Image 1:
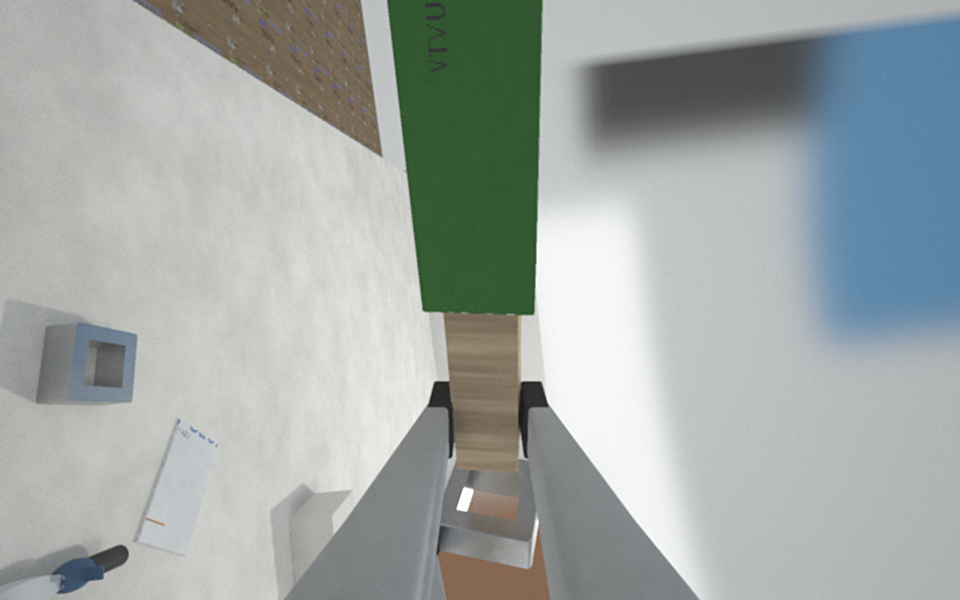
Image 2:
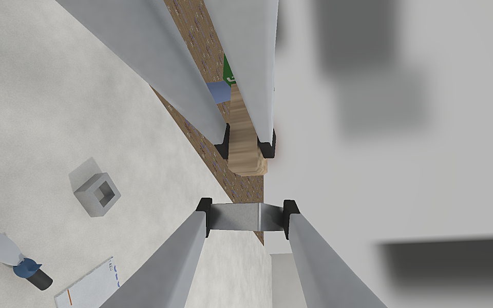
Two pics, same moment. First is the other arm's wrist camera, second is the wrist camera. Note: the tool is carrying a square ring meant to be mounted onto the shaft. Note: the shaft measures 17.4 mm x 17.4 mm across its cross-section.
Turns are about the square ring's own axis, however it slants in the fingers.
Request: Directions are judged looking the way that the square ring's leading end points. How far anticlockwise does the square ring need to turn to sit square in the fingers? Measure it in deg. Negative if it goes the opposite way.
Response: -30
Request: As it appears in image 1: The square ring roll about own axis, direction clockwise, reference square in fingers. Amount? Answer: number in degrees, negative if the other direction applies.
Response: 30
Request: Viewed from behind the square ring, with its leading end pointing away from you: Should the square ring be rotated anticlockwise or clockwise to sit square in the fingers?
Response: clockwise
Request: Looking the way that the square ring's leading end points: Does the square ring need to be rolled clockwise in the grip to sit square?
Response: yes
